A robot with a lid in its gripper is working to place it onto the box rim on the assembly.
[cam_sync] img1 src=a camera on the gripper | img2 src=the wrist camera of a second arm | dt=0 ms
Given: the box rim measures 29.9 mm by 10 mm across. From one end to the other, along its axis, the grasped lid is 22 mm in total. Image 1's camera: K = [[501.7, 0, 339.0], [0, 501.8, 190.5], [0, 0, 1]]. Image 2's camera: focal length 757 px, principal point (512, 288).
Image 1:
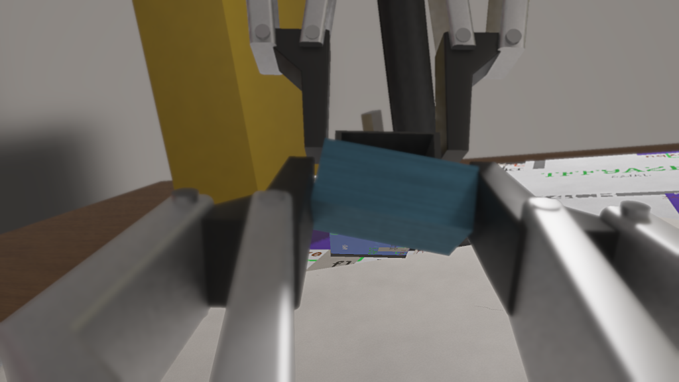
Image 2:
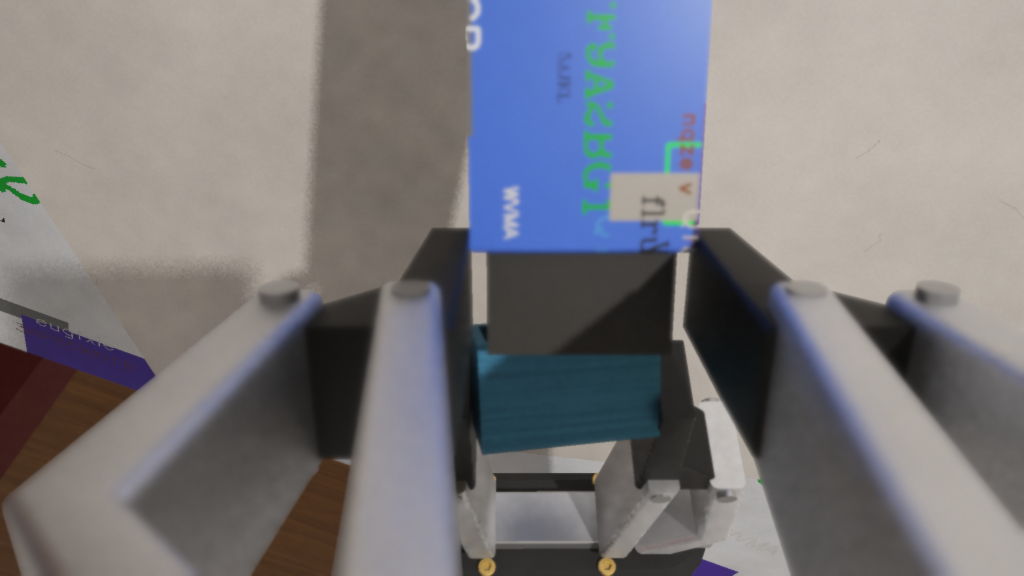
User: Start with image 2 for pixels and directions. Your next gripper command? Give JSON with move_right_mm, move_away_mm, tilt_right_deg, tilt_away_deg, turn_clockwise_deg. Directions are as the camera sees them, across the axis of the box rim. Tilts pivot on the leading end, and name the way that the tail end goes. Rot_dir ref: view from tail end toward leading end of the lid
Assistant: {"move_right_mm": 2.9, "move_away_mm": -21.0, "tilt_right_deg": -2, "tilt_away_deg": 2, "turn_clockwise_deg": -10}

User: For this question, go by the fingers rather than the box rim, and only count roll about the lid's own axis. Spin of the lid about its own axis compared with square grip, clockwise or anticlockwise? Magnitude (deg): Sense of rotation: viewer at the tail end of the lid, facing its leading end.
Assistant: clockwise, 9°
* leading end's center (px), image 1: (384, 215)
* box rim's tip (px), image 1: (387, 147)
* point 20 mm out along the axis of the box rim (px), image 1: (394, 112)
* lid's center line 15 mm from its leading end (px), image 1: (392, 193)
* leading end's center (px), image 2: (561, 327)
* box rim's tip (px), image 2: (576, 345)
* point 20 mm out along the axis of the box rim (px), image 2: (574, 453)
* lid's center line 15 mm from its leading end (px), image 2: (562, 399)
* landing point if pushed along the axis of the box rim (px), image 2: (561, 311)
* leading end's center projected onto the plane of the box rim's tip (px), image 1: (383, 218)
